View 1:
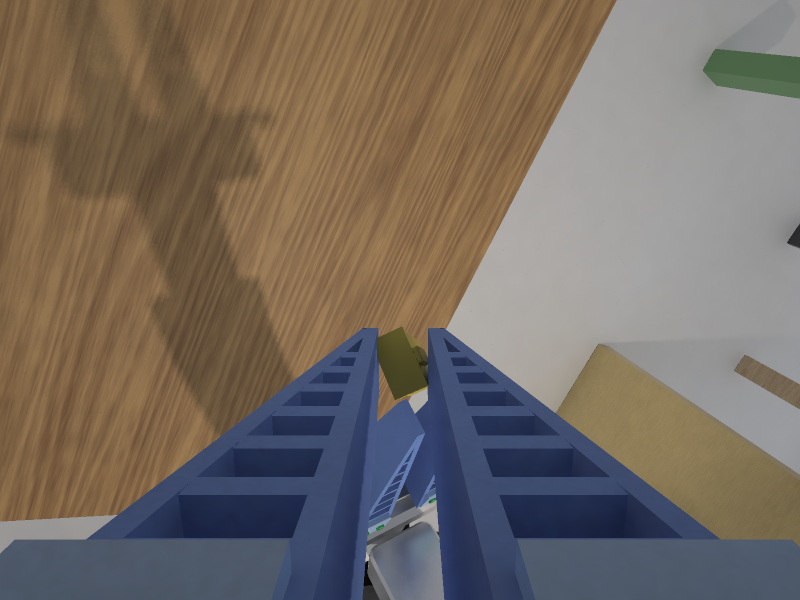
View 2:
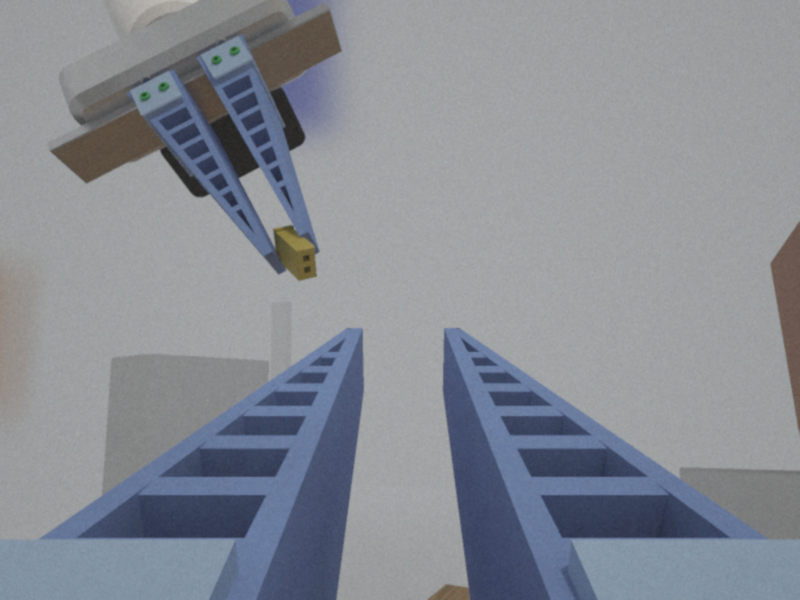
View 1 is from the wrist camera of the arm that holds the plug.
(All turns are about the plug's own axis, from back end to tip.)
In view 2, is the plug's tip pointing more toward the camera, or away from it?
toward

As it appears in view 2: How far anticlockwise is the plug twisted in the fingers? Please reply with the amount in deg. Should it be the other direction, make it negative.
-24

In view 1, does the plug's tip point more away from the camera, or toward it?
away
